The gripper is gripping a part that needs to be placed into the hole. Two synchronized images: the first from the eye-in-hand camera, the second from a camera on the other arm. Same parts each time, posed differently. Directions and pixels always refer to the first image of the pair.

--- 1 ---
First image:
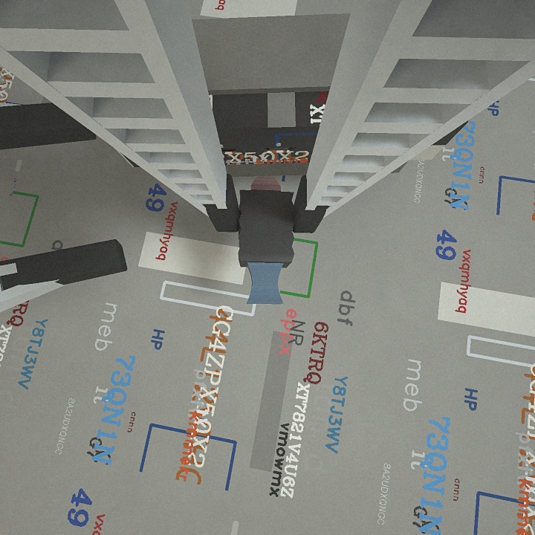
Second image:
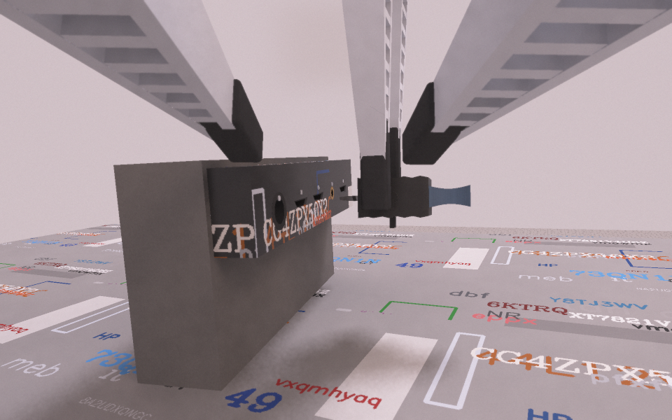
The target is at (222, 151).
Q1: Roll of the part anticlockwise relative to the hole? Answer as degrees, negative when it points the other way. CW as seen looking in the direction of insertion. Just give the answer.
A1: -6
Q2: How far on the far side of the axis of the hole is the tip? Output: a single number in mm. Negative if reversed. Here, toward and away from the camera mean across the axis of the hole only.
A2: -2

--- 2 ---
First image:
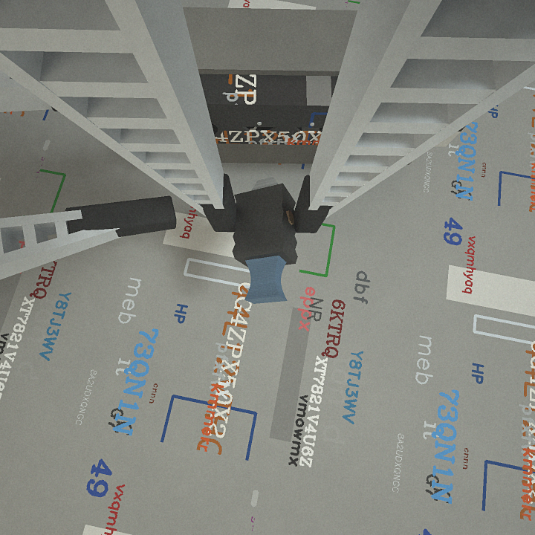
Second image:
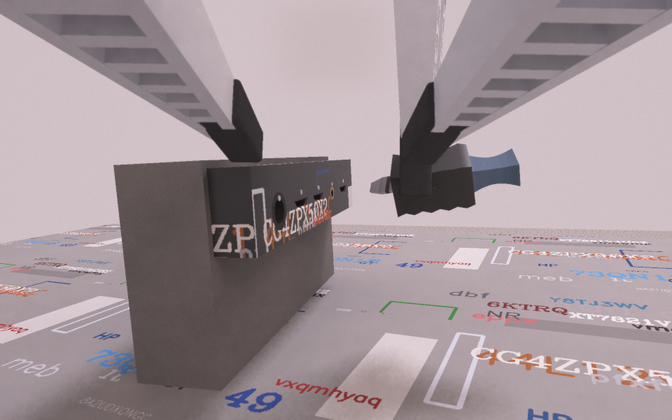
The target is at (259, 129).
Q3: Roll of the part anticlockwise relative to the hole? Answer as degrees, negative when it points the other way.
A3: +24
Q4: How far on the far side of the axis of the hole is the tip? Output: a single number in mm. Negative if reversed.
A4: -5

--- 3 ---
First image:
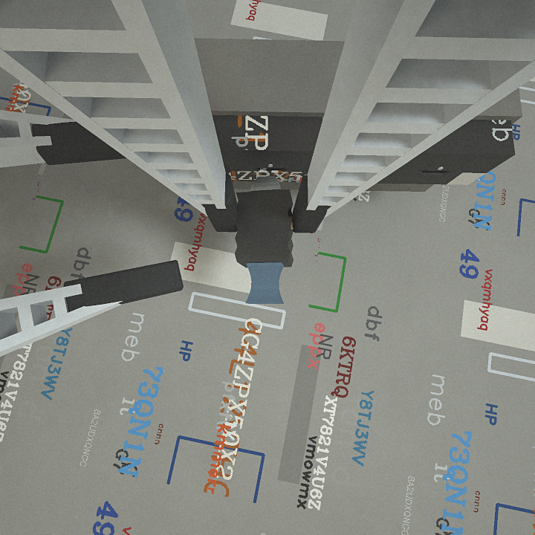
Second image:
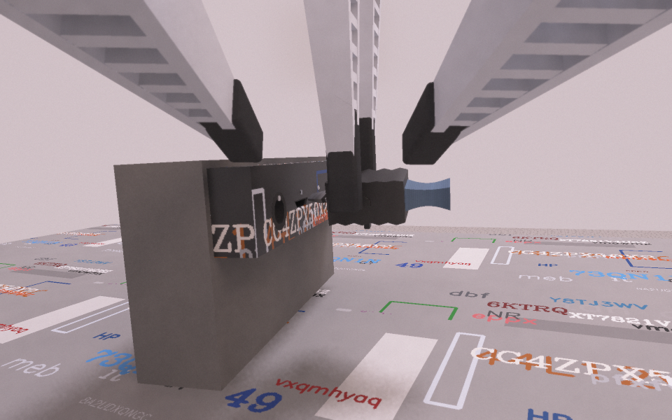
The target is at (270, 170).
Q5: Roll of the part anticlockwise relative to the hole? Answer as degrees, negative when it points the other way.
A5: +10
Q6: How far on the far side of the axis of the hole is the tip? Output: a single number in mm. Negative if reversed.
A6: -3

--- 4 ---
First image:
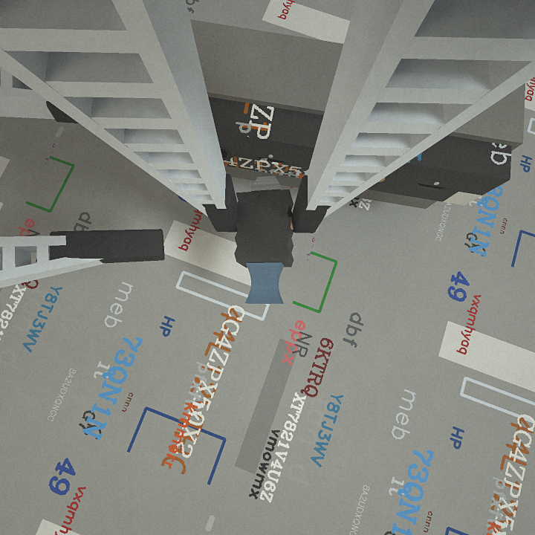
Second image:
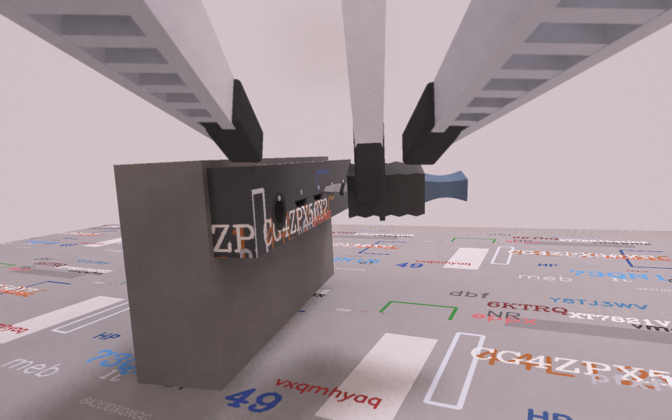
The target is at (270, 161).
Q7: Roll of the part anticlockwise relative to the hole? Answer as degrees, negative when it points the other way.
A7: +11
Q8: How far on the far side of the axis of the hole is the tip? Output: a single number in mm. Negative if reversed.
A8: -5

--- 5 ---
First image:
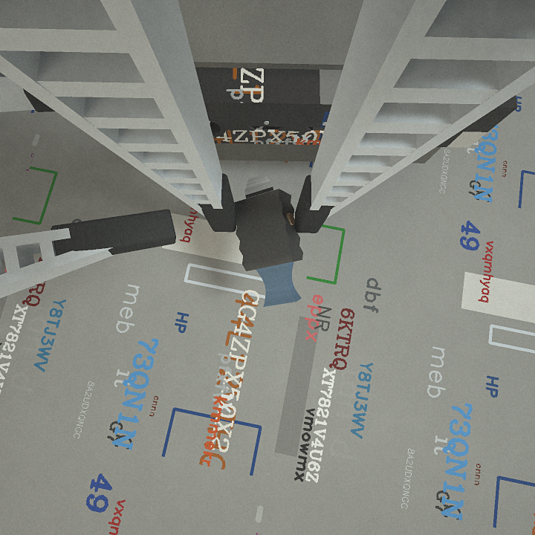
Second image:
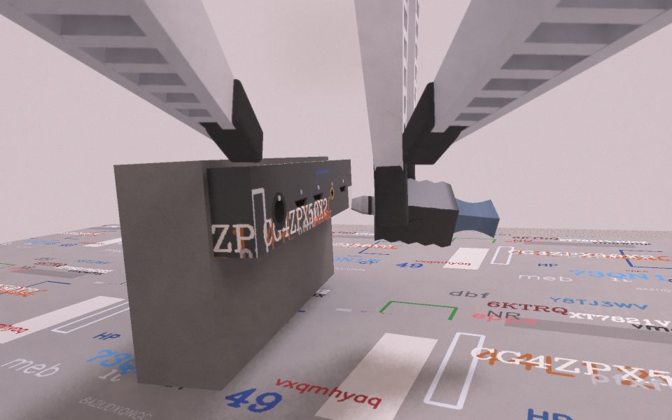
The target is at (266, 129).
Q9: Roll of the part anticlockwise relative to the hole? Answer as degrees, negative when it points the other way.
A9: +23
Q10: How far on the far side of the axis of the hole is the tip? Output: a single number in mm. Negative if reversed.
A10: +1

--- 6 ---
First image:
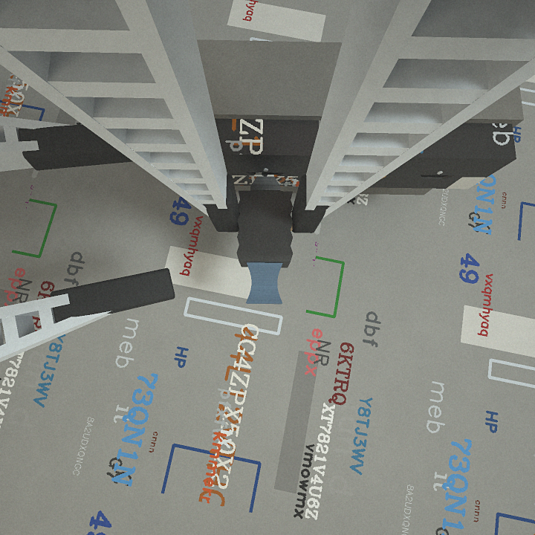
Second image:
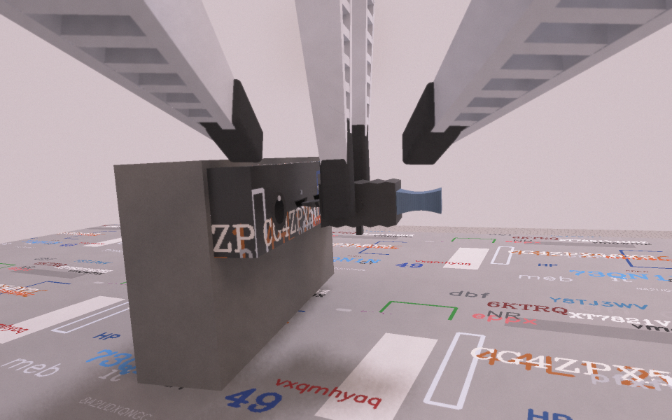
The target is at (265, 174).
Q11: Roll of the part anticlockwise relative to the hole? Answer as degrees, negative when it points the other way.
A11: 0
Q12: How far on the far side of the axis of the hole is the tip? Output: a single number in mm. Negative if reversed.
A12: 0
